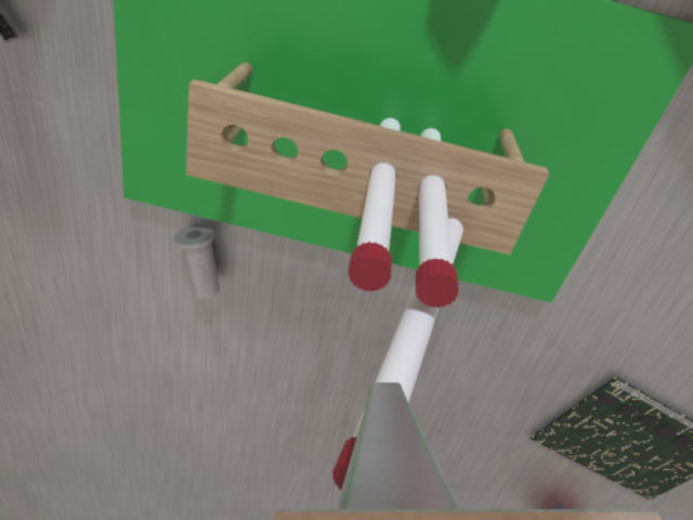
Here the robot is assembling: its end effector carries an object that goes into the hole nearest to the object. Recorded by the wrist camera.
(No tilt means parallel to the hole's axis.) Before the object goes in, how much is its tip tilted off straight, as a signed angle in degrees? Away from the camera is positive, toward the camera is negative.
+5°
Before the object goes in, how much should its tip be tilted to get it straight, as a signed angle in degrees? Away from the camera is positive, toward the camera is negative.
-5°
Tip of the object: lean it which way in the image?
Left
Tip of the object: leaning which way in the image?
Right
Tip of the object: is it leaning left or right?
Right.
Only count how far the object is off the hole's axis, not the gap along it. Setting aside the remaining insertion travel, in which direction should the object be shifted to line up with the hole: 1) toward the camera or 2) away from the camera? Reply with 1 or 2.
1
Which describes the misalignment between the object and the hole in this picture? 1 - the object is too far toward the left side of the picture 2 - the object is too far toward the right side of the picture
1
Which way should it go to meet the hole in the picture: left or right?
Right
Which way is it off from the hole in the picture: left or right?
Left
